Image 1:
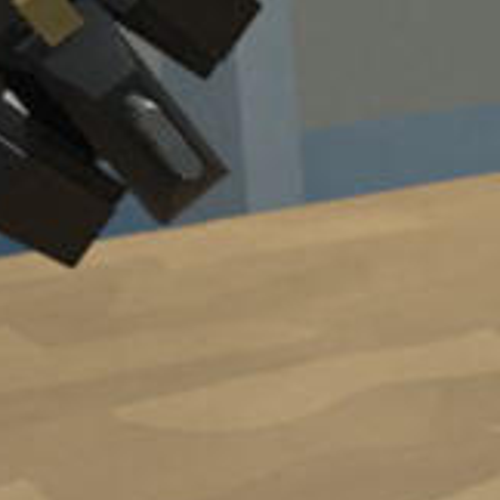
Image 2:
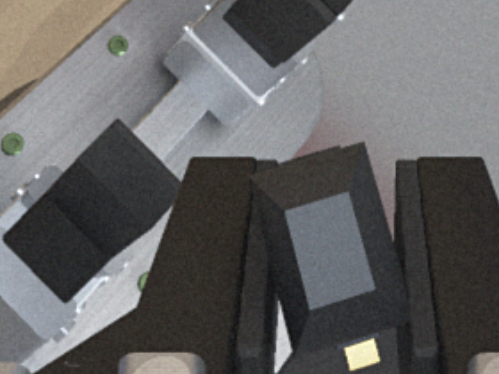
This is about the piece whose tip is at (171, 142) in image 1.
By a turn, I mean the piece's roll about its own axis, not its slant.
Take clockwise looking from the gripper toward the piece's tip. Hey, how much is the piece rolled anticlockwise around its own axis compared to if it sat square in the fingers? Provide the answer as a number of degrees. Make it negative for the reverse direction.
16

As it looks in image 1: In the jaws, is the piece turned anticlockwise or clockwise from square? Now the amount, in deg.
clockwise, 16°
